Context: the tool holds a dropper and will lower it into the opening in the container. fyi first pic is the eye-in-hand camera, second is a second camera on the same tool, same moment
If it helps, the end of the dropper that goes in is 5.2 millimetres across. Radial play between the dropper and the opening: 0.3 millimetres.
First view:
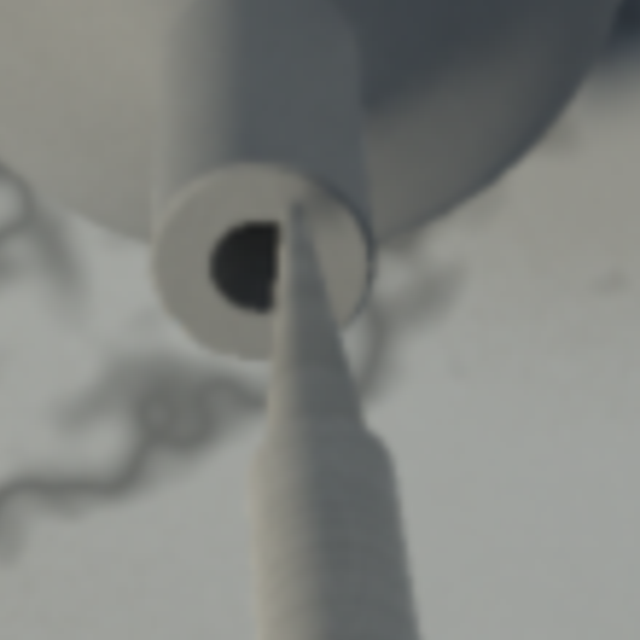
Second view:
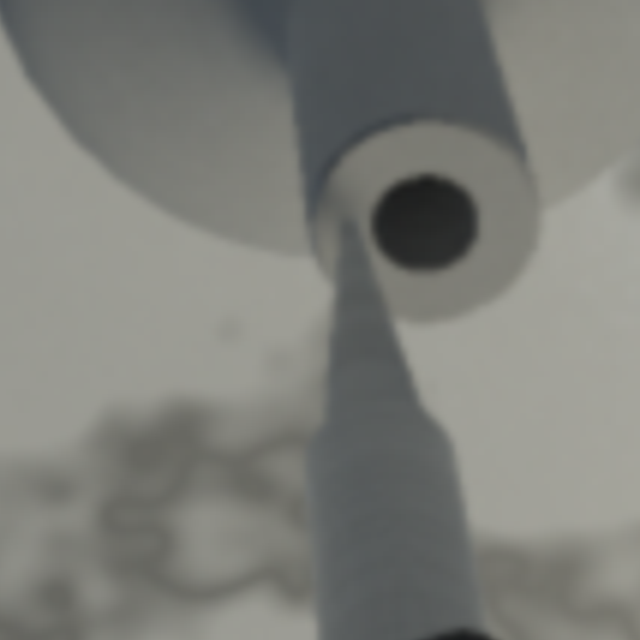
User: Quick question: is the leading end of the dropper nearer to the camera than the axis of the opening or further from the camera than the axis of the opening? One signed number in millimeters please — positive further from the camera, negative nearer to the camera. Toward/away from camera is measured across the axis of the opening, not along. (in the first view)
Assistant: -3.6

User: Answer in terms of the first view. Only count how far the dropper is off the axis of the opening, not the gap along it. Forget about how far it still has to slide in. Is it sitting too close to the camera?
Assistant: Yes

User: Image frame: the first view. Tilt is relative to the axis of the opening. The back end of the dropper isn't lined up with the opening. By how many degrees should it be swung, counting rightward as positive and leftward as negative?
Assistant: -2°

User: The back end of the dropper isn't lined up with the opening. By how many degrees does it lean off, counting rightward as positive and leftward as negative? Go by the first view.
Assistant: +2°

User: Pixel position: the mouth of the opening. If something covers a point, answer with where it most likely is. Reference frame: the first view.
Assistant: [261, 266]

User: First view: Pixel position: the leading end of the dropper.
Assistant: [293, 209]

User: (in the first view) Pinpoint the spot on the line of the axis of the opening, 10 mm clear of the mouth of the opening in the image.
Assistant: [262, 362]

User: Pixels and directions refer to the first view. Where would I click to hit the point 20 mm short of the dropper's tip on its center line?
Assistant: [314, 410]

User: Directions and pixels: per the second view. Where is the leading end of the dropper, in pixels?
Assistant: [348, 227]

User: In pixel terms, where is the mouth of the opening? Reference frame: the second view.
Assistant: [425, 223]

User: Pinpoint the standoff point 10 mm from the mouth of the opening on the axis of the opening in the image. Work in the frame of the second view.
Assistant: [443, 312]

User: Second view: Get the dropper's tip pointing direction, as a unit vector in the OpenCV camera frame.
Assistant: [0.02, -0.30, 0.95]

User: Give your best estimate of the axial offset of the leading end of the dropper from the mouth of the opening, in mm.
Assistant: 0.2

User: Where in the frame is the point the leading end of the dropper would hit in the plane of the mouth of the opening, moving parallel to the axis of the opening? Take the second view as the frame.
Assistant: [348, 225]

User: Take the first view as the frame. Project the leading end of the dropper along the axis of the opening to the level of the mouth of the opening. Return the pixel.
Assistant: [293, 207]
